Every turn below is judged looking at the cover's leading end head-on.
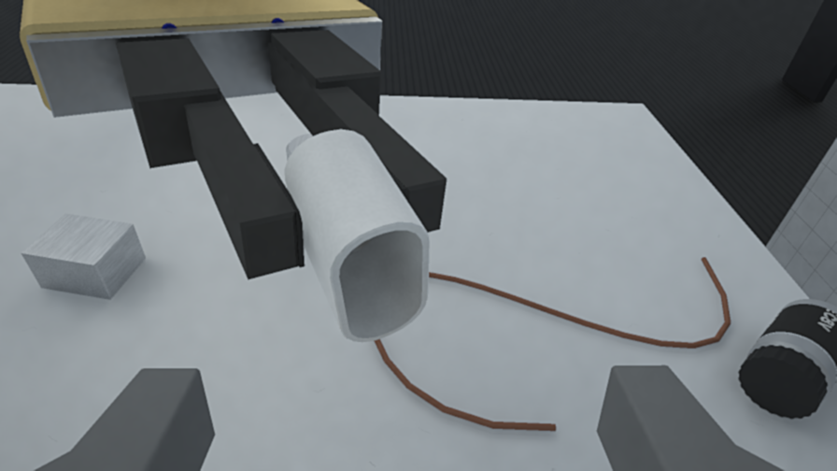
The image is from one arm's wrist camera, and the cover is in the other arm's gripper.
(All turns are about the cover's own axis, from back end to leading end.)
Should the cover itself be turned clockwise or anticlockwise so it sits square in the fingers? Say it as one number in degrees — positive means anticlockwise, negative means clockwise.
-10
